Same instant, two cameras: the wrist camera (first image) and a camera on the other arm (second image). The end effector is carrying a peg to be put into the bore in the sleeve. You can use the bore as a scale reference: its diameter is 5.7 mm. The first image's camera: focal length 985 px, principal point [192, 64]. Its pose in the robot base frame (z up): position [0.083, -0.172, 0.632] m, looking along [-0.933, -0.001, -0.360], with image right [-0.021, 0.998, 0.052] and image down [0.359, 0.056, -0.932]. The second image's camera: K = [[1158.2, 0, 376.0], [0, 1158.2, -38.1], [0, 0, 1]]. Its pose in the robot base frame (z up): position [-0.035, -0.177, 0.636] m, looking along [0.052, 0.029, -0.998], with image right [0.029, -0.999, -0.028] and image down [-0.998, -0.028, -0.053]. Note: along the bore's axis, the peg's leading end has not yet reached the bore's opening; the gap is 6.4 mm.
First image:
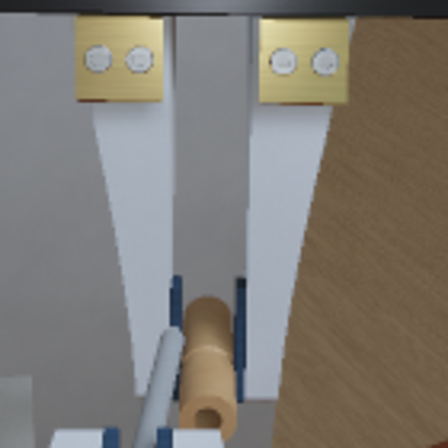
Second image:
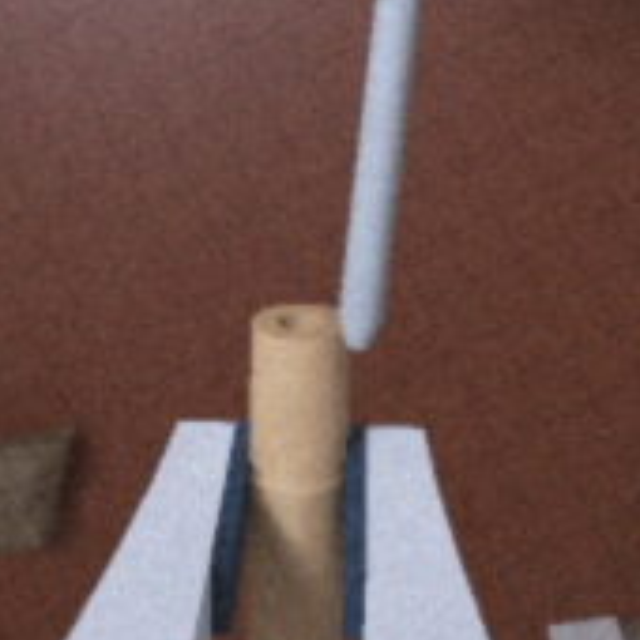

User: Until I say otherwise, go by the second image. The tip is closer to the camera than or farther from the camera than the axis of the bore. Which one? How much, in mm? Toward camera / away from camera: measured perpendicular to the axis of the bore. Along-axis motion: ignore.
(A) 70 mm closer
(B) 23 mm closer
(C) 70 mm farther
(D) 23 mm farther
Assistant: B
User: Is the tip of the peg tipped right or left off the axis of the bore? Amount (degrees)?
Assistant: 5° left
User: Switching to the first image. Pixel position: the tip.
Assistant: [173, 331]
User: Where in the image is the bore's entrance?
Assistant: [207, 420]
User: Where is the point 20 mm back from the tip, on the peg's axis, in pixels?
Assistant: [158, 394]
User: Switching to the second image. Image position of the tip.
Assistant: [357, 344]
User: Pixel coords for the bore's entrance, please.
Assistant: [301, 321]
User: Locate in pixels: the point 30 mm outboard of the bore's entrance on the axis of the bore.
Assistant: [307, 64]
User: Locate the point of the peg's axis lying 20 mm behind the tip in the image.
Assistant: [381, 140]
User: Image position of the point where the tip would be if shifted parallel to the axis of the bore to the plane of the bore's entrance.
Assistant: [355, 409]
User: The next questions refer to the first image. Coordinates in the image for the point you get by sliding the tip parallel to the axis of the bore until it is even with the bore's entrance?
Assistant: [175, 314]
